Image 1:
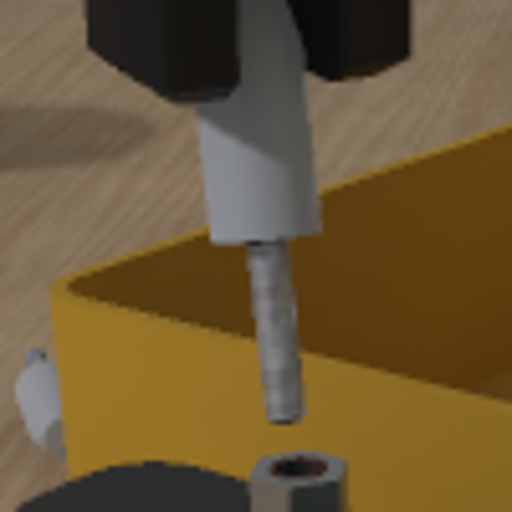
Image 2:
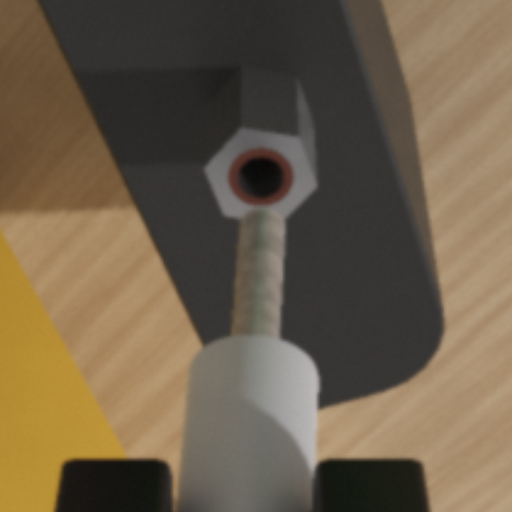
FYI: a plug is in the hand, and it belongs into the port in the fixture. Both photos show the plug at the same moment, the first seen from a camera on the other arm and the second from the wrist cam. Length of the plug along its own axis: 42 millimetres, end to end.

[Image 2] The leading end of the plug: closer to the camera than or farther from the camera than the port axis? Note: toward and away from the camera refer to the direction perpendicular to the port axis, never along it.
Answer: farther
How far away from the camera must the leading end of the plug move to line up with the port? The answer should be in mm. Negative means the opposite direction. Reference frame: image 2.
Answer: -2
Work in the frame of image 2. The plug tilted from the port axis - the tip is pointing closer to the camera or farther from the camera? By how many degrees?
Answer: 12 degrees closer
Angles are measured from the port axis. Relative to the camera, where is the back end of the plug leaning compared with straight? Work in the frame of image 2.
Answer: Away from the camera
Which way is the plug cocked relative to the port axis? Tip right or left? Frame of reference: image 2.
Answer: right
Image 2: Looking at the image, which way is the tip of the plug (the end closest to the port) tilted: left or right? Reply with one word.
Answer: right
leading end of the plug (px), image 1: [287, 422]
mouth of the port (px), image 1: [298, 468]
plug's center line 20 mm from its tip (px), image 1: [264, 214]
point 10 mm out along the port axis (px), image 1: [293, 371]
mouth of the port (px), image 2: [260, 177]
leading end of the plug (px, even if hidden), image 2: [262, 219]
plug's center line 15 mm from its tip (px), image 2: [254, 349]
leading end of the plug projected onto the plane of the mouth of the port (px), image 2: [262, 192]
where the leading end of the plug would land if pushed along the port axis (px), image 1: [289, 463]
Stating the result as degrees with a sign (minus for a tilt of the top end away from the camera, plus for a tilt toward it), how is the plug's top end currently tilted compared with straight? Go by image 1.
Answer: -12°
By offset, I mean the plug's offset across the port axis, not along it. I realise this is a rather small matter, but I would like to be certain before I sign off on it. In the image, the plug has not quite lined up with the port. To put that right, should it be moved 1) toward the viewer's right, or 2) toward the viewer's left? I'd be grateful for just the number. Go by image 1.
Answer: 1
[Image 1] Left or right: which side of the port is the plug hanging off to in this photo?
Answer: left
